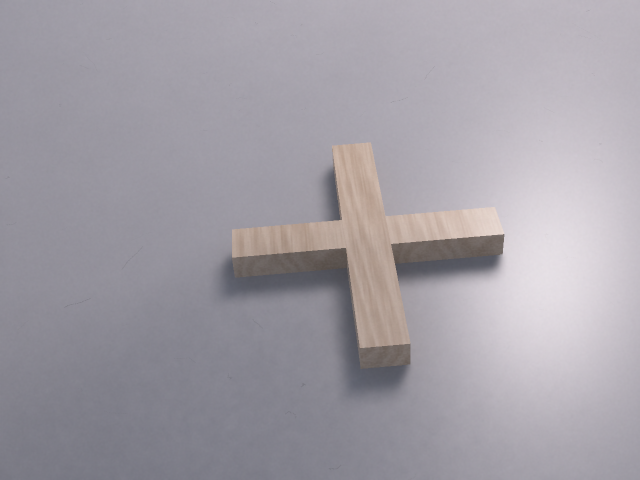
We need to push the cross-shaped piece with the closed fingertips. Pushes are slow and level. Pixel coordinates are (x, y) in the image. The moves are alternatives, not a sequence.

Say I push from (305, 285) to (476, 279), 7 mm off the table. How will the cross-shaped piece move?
It slides, and turns counterclockwise by about 40° (seen from above).

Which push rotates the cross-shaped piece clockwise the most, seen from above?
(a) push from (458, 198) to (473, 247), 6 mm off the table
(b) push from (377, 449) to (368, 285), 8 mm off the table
(a)

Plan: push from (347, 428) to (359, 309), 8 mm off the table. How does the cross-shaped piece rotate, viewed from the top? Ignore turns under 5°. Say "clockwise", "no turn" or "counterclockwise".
no turn

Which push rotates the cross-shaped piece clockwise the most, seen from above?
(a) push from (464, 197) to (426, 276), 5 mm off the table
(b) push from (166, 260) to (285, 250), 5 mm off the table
(a)

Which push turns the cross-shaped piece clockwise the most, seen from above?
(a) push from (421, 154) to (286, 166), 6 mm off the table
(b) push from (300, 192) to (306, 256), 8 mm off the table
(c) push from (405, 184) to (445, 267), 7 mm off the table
(c)
